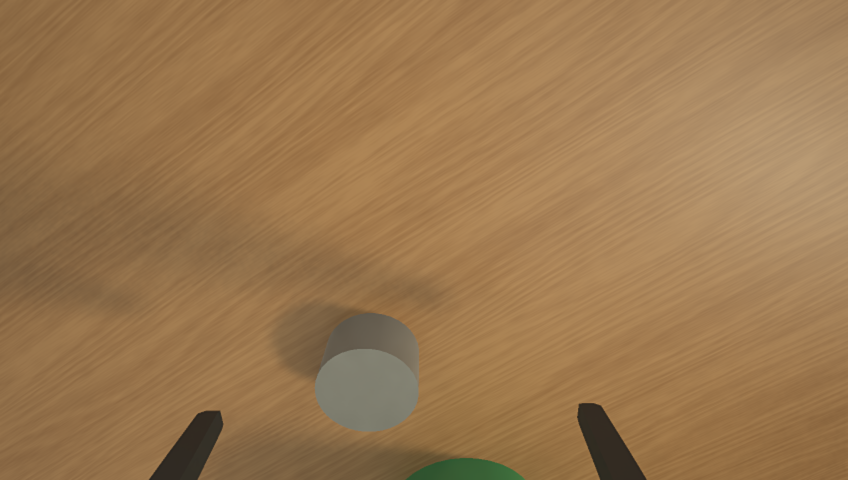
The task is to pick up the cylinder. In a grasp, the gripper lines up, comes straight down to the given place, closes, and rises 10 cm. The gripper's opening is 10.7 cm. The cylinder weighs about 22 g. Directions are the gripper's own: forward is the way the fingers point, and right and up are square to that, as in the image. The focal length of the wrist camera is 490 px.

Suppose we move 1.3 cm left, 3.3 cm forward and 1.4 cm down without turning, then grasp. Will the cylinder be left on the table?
No

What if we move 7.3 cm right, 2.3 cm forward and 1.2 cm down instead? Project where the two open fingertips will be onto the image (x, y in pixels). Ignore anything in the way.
[459, 393] and [764, 387]

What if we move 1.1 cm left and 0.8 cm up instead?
[180, 396] and [544, 389]
